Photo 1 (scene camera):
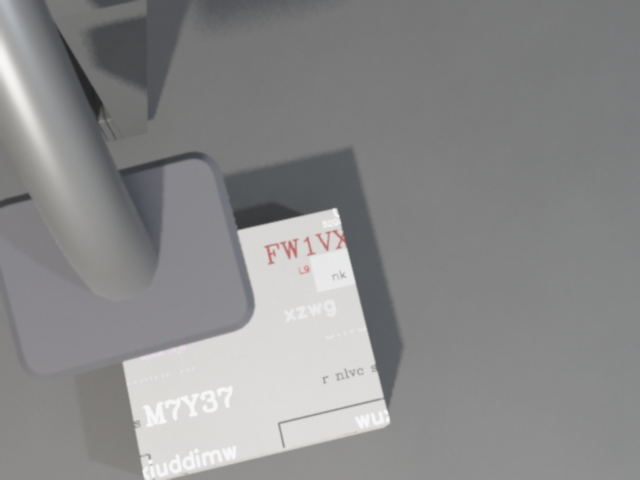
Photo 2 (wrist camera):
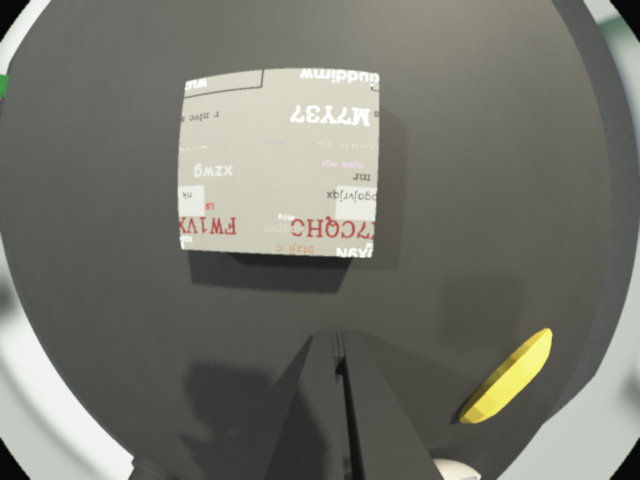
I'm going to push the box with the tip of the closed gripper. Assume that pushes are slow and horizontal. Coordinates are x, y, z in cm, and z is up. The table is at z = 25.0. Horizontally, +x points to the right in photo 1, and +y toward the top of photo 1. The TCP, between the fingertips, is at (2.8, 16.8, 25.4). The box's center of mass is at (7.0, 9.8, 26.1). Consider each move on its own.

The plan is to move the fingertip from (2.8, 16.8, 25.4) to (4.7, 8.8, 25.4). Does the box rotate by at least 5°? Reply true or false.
true

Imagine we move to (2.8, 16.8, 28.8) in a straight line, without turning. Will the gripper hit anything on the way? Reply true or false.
false

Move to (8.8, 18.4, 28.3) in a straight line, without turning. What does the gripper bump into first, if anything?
Nothing
